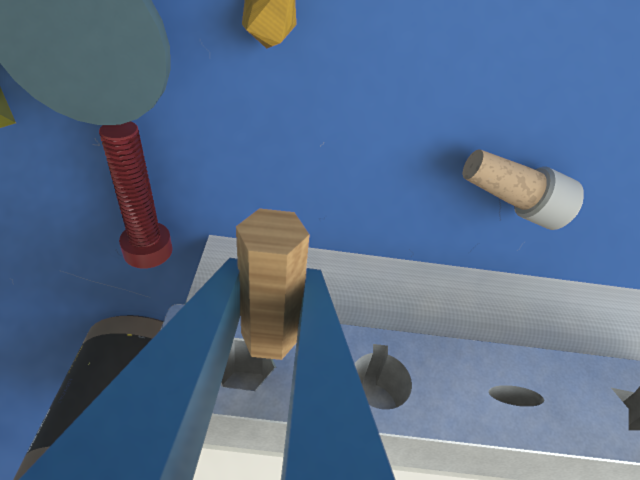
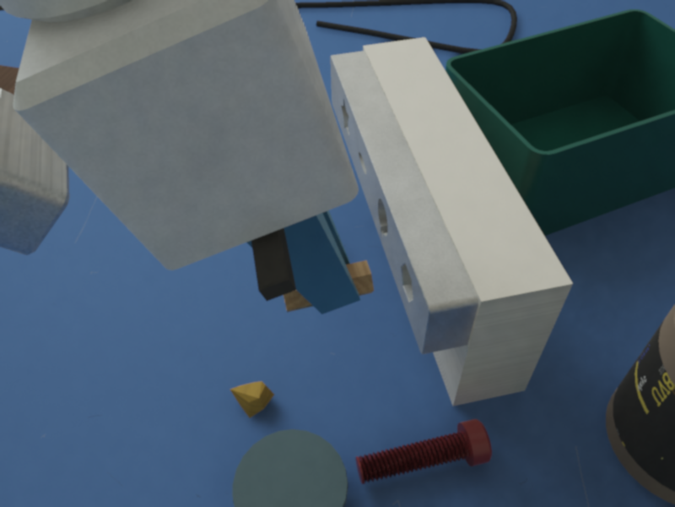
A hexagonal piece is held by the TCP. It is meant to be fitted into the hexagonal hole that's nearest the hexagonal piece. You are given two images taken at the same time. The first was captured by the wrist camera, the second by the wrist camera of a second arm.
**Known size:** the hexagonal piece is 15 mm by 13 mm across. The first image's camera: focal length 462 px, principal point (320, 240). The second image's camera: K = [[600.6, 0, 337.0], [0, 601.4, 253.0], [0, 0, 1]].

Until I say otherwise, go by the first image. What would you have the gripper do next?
Move the hexagonal piece 6.7 mm left and 0.7 mm away from the camera. Then guide it straight in.
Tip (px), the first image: (270, 336)
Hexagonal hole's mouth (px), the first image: (244, 363)
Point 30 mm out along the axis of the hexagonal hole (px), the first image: (243, 295)
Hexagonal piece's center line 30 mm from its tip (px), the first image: (272, 252)
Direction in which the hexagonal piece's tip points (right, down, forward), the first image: [-0.09, 0.73, 0.68]
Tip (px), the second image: (369, 276)
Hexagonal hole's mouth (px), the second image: (406, 282)
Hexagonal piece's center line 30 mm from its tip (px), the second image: (298, 292)
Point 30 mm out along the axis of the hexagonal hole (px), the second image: (335, 295)
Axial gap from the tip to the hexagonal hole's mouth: 14.3 mm
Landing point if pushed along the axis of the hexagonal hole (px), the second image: (402, 270)
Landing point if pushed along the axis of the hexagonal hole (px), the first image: (268, 365)
